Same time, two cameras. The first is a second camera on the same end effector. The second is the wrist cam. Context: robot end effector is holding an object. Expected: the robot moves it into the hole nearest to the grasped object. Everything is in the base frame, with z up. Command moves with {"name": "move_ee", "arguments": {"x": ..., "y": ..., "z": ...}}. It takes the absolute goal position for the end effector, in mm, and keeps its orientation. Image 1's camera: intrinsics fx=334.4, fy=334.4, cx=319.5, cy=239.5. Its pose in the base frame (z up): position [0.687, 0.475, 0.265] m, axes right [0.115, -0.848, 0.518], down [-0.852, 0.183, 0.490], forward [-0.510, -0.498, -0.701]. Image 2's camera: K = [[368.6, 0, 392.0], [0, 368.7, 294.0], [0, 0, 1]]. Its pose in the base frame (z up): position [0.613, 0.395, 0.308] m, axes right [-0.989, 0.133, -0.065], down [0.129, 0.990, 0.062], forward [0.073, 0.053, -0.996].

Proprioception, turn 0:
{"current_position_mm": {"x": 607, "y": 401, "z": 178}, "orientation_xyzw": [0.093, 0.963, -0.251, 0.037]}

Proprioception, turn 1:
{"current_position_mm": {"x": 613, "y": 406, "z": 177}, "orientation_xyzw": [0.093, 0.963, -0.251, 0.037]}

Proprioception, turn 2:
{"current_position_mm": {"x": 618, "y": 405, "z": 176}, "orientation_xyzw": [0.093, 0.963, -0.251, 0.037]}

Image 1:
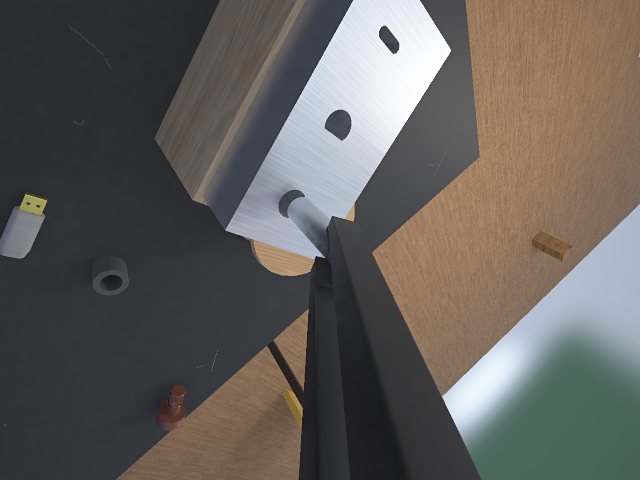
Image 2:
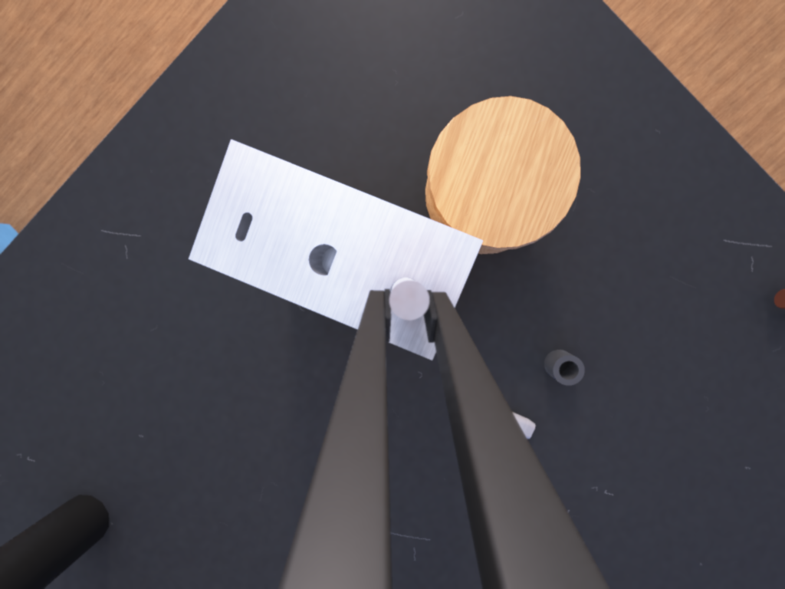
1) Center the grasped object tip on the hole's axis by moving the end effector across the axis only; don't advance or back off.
{"name": "move_ee", "arguments": {"x": 618, "y": 406, "z": 176}}
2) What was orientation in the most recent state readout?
[0.093, 0.963, -0.251, 0.037]
